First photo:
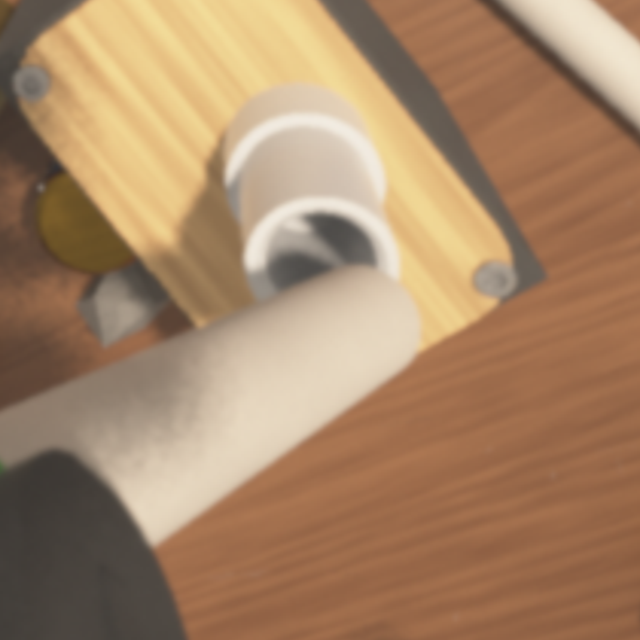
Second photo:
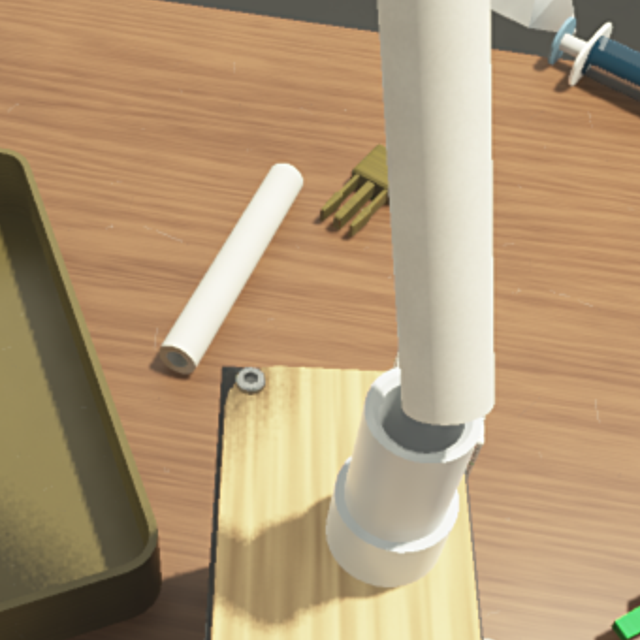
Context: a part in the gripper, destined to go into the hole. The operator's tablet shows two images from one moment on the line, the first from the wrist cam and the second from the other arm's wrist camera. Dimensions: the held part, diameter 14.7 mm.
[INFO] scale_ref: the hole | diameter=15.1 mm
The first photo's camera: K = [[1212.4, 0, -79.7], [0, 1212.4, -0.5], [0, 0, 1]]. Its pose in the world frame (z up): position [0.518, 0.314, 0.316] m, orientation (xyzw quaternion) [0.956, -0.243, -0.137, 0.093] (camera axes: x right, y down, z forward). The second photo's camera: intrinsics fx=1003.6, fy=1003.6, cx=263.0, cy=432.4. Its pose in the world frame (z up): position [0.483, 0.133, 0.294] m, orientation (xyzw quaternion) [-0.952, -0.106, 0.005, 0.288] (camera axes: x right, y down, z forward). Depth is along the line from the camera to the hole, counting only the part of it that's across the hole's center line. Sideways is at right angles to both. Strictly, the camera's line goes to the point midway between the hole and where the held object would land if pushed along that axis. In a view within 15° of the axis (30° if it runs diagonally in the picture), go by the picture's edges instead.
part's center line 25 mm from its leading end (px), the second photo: (442, 255)

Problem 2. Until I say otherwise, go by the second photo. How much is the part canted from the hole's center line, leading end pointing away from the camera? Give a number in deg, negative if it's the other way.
-23

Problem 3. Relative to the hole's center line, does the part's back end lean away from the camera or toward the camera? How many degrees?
23 degrees away
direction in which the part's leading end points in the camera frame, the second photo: [0.12, 0.87, 0.48]
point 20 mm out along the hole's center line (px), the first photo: (337, 339)
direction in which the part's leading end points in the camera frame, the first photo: [0.61, 0.03, 0.79]
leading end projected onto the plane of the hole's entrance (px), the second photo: (435, 436)

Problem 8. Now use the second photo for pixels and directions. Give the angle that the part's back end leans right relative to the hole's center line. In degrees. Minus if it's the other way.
-18

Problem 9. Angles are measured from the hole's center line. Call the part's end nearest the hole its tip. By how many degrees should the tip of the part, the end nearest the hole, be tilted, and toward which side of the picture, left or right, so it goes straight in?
18° to the left
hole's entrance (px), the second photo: (423, 412)

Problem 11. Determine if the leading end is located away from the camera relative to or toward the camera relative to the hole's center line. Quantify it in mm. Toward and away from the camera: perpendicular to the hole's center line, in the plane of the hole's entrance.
4 mm toward
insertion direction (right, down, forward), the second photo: [-0.05, 0.55, 0.83]
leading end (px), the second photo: (447, 402)
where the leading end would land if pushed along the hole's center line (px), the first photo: (353, 285)
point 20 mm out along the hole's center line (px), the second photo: (447, 339)
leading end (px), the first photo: (362, 321)
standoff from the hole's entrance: 10 mm
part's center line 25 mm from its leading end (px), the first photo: (293, 359)
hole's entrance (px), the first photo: (321, 266)

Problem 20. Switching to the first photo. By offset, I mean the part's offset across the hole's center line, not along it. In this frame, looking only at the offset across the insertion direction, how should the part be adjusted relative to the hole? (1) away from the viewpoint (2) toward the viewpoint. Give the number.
2

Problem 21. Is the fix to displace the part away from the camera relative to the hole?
No
